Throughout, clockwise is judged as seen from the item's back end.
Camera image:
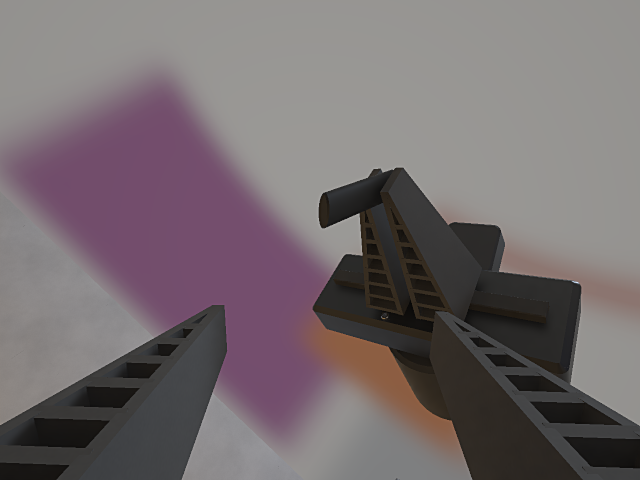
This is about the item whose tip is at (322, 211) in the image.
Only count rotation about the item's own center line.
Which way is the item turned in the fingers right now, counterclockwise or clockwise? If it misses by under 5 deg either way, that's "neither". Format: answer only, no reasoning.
counterclockwise
